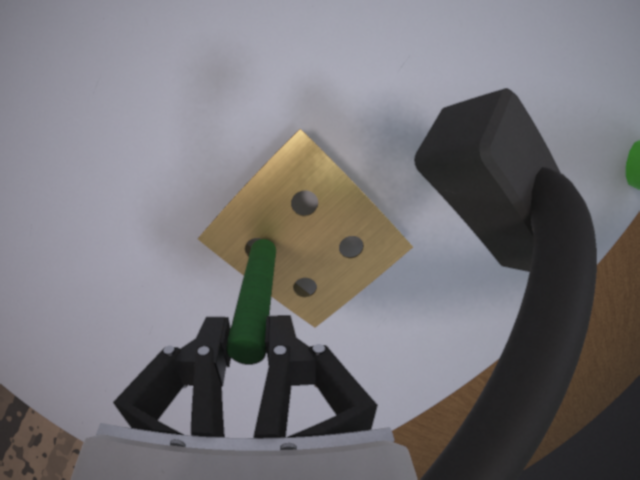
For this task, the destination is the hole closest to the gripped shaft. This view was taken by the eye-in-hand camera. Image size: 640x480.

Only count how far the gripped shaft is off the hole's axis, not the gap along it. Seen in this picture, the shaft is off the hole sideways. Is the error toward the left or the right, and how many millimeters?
Toward the right, 4 mm
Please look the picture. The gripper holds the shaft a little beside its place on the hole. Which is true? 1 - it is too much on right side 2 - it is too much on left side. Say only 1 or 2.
1
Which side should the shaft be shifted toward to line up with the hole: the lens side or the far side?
the far side
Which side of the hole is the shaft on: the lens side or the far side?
the lens side
